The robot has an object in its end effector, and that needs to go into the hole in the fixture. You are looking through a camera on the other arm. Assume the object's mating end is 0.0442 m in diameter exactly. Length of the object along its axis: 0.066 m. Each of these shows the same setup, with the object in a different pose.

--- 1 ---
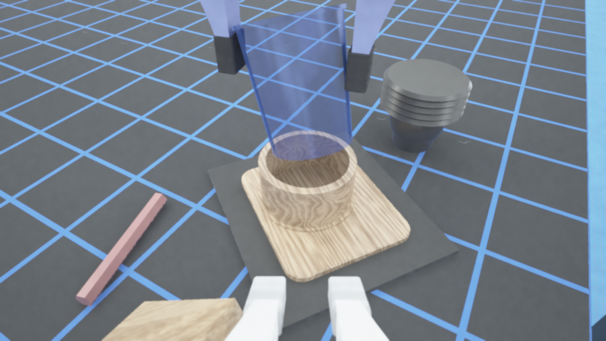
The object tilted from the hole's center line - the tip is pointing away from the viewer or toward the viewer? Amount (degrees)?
Toward, 19 degrees
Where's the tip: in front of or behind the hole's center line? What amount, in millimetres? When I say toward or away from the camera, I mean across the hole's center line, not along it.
In front, 1 mm
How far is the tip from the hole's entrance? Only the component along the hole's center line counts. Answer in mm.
11 mm

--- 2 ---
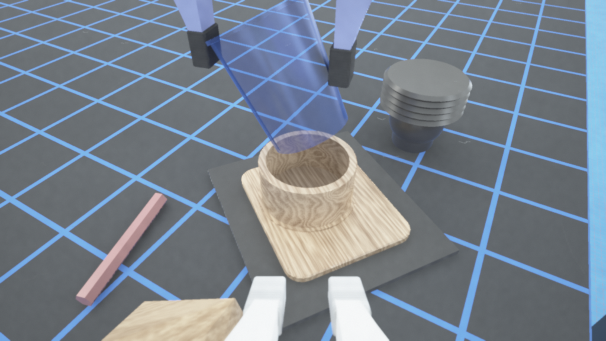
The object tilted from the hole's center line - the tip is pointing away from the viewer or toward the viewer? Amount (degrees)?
Toward, 15 degrees
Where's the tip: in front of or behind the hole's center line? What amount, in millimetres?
Behind, 8 mm
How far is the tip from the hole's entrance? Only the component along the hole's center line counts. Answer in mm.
13 mm

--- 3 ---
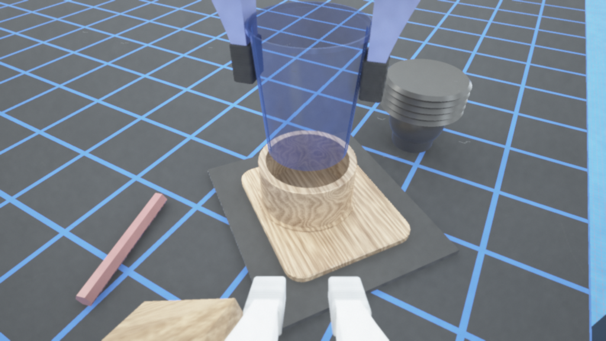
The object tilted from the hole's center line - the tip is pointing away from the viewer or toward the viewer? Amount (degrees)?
0 degrees
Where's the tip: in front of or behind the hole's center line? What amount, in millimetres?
0 mm
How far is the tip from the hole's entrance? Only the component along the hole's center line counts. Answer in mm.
10 mm

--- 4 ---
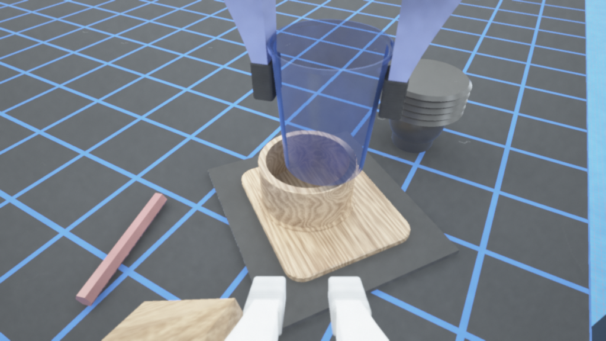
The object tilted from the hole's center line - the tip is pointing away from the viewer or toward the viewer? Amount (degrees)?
0 degrees
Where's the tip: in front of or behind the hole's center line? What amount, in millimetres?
In front, 3 mm
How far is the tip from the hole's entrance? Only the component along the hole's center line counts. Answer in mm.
3 mm

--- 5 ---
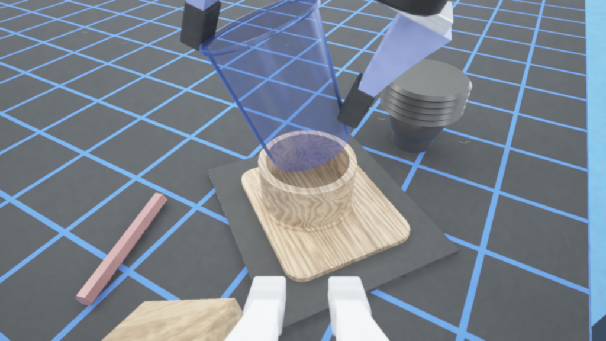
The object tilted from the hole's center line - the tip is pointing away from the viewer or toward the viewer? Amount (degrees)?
Toward, 6 degrees
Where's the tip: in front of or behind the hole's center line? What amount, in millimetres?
In front, 7 mm
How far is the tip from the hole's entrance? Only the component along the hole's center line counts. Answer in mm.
15 mm

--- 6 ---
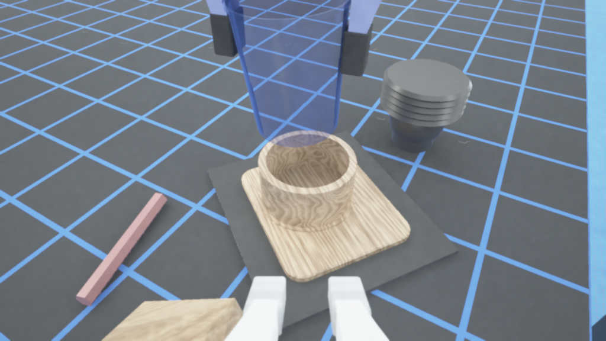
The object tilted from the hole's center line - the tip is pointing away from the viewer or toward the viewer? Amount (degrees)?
Away, 2 degrees
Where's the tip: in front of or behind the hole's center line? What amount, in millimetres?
Behind, 7 mm
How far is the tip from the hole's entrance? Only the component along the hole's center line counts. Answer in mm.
20 mm

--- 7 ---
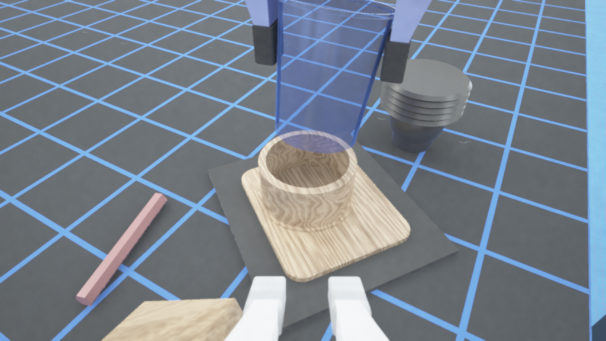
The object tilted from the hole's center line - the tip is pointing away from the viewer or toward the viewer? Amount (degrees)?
Toward, 10 degrees
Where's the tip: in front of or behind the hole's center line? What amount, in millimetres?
Behind, 3 mm
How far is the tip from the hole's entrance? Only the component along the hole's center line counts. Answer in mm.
16 mm

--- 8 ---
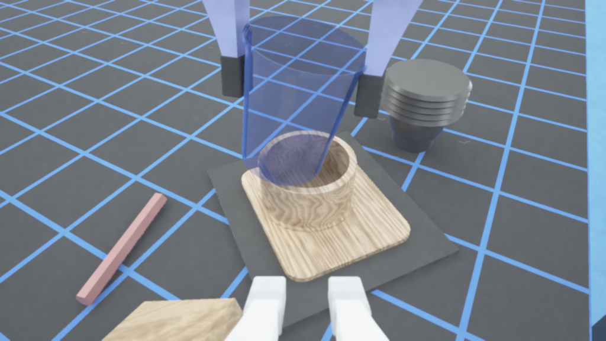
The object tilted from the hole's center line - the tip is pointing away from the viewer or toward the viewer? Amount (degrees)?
Away, 1 degree
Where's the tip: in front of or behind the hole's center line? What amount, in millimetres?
In front, 4 mm
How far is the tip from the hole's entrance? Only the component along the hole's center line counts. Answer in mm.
5 mm
